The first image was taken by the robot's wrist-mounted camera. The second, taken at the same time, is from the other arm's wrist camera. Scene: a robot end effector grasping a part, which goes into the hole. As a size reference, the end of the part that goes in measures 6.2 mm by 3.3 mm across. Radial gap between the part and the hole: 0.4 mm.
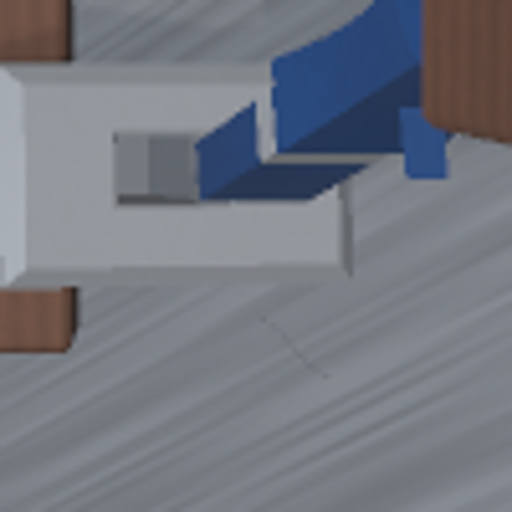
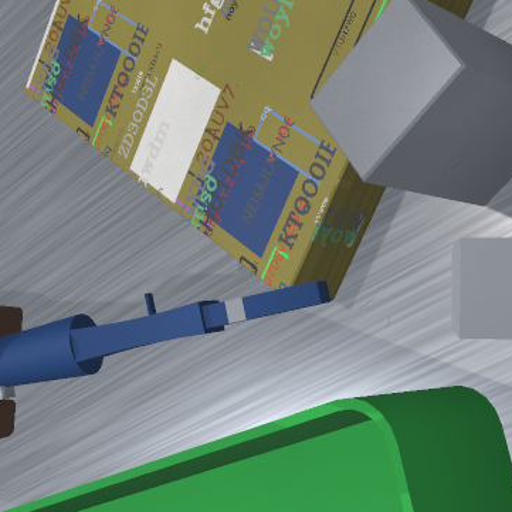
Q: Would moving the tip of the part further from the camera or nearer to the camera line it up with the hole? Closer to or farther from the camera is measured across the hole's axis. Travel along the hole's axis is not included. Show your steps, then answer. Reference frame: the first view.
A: The first view: leading end at x=249, y=173, hole at x=175, y=169
The second view: leading end at x=324, y=291, hole at x=459, y=290
Let g be the gap along the axis, d the offset away from the first view's camera, and s the offset downward in the first view
s ≈ -0.2 mm
In the first view it looks 4.1 mm out along the axis: 0.3 g + 0.96 d = 4.1
In the second view it looks 19.9 mm out along the axis: 0.99 g - 0.11 d + 0.01 s = 19.9
Solving: g = 19.9 mm, d = -1.9 mm
Answer: further
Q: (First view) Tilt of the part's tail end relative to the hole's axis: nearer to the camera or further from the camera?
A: nearer
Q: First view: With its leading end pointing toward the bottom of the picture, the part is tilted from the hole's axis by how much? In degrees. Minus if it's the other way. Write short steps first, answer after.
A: Leading end at x=249, y=173
20 mm back along its center line: x=370, y=95
If it were straight, that would be at x=379, y=184
The difference has a component of 87.7 px toward the top of the picture
At about 20.18 px/mm, that's 87.7 / 20.18 = 4.3 mm
Its tail end leans asin(4.3 / 20) = 12° that way, so its leading end points toward the bottom of the picture
Answer: +12
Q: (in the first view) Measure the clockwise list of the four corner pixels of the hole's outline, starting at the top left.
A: x=118, y=136, x=229, y=135, x=231, y=203, x=120, y=204
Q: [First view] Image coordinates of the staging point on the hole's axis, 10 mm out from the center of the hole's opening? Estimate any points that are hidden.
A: x=225, y=174
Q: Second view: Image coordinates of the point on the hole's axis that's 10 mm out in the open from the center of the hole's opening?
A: x=392, y=289
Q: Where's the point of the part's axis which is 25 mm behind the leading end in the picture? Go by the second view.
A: x=164, y=326
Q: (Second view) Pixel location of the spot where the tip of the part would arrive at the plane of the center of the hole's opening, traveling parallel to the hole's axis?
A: x=457, y=292
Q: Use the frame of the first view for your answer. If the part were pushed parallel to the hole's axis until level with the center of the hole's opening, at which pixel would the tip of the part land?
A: x=146, y=164
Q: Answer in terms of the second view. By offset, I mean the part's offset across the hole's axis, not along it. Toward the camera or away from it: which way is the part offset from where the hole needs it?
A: Toward
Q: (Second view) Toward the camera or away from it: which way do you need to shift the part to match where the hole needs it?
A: Away
